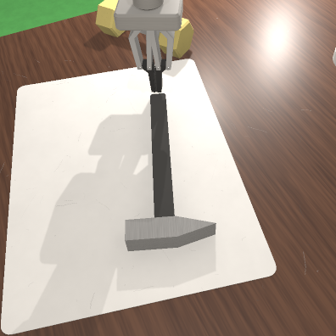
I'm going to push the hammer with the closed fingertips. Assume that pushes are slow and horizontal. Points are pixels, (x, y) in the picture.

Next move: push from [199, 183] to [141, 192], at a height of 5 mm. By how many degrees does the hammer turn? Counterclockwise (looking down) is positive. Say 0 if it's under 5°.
39

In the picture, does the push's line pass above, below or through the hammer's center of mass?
Above it

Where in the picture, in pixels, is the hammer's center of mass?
[162, 221]

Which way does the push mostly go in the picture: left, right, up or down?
left
